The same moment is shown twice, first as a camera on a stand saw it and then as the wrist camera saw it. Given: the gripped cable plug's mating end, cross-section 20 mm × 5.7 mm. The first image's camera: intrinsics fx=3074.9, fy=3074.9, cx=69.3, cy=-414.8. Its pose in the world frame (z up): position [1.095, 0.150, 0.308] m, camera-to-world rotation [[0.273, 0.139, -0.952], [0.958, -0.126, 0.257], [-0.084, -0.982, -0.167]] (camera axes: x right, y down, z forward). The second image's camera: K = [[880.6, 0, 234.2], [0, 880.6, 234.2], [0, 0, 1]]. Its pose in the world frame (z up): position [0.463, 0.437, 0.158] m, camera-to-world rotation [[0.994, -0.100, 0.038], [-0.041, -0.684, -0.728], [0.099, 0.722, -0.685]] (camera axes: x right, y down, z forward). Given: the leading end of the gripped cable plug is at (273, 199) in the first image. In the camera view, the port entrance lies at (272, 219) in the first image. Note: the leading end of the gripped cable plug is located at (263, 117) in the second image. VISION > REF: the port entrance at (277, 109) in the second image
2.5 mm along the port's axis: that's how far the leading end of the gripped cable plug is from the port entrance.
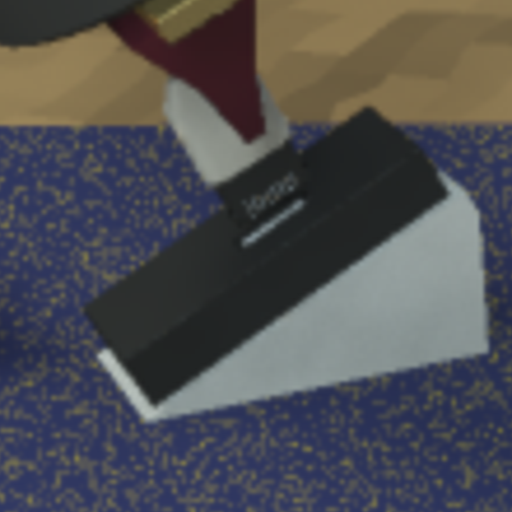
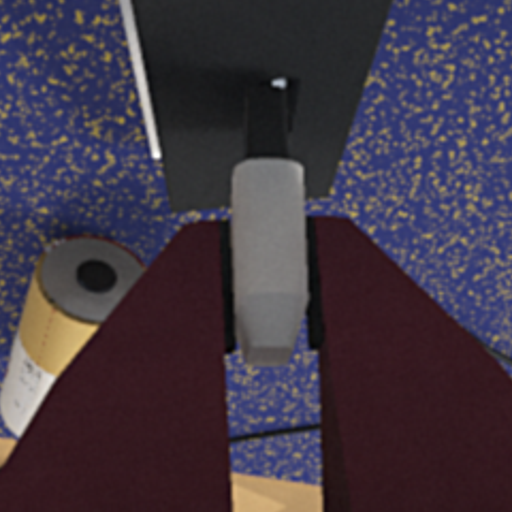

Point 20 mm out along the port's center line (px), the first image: (228, 149)
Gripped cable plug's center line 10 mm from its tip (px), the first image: (251, 162)
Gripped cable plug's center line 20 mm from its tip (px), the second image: (266, 243)
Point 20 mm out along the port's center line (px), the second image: (293, 232)
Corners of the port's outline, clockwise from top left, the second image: (260, 80), (301, 76), (291, 133), (255, 137)
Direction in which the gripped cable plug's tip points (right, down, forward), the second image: [-0.01, -0.94, 0.33]
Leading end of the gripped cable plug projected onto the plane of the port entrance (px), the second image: (261, 102)
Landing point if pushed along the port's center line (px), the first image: (278, 208)
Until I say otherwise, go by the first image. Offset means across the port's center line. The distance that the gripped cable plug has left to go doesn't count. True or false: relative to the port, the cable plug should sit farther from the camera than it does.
False
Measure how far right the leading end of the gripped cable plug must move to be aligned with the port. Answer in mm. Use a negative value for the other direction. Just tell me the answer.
-2
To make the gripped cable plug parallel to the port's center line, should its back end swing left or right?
Left
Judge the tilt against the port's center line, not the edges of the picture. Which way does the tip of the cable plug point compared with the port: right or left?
Left
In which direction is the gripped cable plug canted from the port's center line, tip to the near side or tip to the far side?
Near side
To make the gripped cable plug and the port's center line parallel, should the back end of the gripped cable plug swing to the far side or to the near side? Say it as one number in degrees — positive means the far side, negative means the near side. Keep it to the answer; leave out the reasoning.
-6
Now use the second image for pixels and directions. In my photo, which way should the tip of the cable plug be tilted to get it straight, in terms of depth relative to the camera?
Toward the camera
